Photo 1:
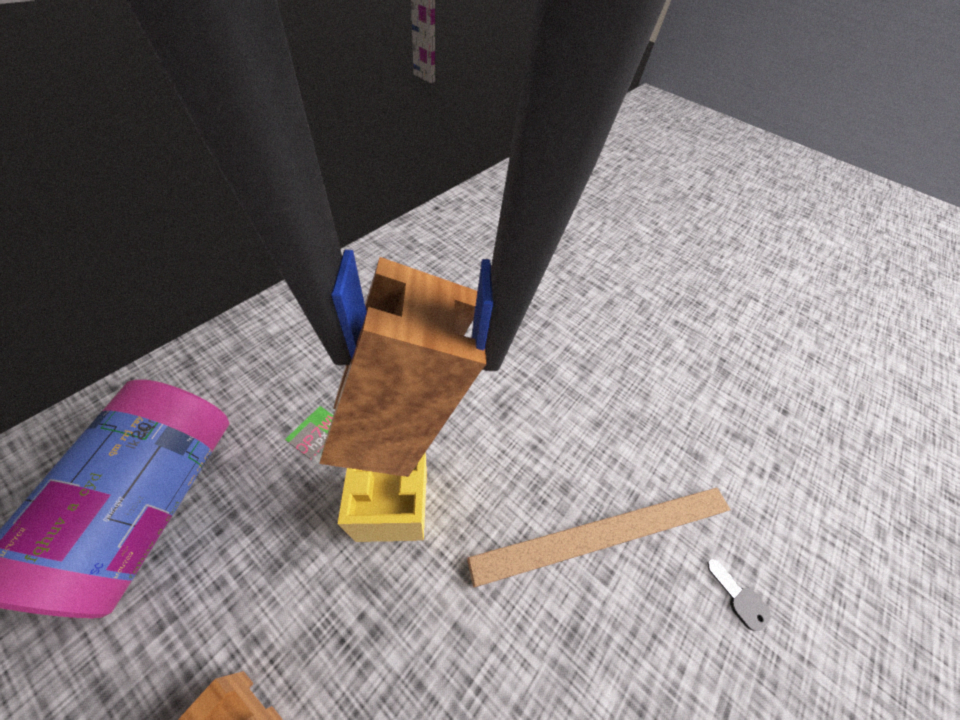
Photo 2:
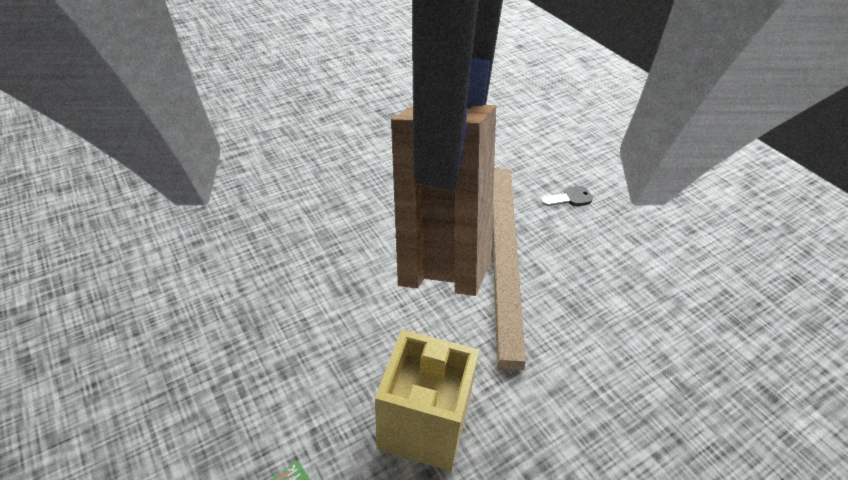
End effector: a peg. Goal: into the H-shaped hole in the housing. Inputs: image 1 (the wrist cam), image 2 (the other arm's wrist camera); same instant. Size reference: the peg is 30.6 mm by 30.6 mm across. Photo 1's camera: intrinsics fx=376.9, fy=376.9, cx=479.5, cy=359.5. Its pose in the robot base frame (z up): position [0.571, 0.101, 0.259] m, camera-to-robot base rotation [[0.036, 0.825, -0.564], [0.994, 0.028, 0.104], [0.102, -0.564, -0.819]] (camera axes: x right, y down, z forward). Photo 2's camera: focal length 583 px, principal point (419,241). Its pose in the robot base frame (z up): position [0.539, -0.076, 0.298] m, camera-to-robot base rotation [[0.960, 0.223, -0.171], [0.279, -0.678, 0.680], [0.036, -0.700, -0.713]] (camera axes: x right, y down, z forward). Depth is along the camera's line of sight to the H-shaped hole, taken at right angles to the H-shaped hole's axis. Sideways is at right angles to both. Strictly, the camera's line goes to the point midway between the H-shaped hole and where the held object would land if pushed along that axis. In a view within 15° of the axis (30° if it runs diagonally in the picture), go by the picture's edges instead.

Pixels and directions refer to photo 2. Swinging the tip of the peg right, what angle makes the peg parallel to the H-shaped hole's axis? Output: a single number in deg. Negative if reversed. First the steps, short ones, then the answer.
Tip at (446,273)
30 mm back along its center line: (446,202)
If it were straight, that would be at (452,218)
The difference has a component of 7.3 px left
At about 2.7 px/mm, that's 7.3 / 2.7 = 2.7 mm
Its rear end leans asin(2.7 / 30) = 5° that way, so its tip points right
So: -5

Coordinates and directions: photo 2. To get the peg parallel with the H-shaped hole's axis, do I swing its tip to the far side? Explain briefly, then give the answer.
If it were straight, the peg would be seen about 42° from end-on
It's seen about 63° from end-on
Its rear end leans 63 - 42 = 21° to the far side, so its tip points to the near side
So: yes

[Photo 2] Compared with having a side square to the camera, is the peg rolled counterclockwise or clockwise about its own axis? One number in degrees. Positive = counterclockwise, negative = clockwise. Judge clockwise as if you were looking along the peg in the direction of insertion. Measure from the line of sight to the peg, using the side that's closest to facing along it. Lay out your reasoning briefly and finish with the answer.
Across its tip, its midline runs from (409,268) to (484,277)
Square to the camera, that would run from (408,273) to (484,273)
So it's rolled about 15° clockwise
So: -15

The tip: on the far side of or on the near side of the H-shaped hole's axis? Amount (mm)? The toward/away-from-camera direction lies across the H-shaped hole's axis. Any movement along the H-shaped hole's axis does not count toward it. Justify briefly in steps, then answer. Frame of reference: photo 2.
Photo 2: tip at (446,273), H-shaped hole at (429,373)
Photo 1: tip at (371,432), H-shaped hole at (384,481)
Let g be the gap along the axis, d the offset away from photo 2's camera, and s the offset to the right in photo 2
s ≈ 3.4 mm
In photo 2 it looks 39.3 mm out along the axis: 0.53 g + 0.85 d - 0.01 s = 39.3
In photo 1 it looks 1.4 mm across the axis (right is positive): 0.97 d - 0.24 s = 1.4
Solving: g = 70.6 mm, d = 2.3 mm
So: far side, 2.3 mm
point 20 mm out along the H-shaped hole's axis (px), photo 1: (380,469)
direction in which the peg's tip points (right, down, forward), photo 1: [-0.43, 0.64, 0.64]
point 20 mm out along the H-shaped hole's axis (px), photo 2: (431,349)
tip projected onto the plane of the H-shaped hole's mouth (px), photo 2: (436,369)
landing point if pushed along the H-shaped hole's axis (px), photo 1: (389,487)
